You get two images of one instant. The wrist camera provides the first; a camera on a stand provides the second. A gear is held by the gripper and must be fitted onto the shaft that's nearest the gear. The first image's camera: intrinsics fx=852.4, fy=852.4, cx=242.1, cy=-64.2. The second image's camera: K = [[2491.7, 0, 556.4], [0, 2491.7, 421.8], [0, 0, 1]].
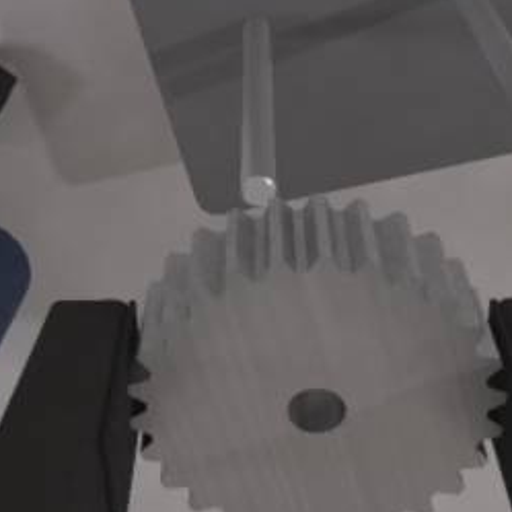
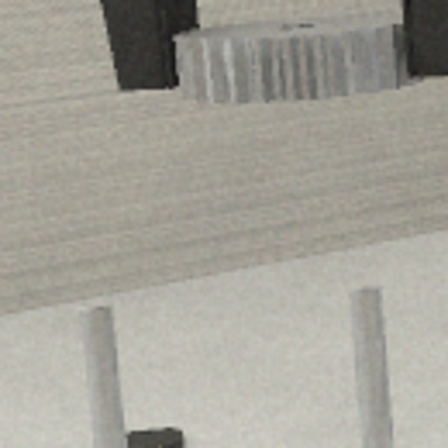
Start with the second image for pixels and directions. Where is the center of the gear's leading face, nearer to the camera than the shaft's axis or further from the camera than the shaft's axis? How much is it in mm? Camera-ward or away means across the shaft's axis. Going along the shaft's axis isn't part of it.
3.1 mm nearer

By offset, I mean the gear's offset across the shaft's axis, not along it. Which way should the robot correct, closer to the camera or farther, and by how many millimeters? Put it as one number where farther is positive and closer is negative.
+3.1 mm

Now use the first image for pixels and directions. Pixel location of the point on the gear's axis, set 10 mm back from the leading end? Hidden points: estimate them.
(316, 410)

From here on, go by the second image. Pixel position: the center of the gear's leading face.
(303, 87)

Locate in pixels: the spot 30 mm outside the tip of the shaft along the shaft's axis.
(349, 109)

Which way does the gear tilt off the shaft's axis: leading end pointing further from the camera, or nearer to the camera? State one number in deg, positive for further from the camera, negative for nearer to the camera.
0

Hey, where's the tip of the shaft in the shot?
(364, 285)

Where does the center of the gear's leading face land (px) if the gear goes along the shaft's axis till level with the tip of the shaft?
(321, 292)

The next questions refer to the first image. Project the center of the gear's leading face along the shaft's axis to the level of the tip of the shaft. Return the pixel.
(296, 165)

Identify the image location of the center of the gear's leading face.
(310, 337)

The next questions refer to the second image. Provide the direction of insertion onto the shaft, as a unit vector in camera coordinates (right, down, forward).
[0.07, 0.97, 0.24]

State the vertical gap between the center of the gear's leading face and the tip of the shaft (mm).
34.5

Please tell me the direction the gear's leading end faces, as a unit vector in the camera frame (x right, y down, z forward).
[0.07, 0.97, 0.24]

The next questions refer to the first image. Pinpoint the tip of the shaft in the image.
(258, 192)

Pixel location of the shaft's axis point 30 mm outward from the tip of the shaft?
(260, 341)

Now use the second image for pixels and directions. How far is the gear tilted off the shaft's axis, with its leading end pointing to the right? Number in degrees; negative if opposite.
0
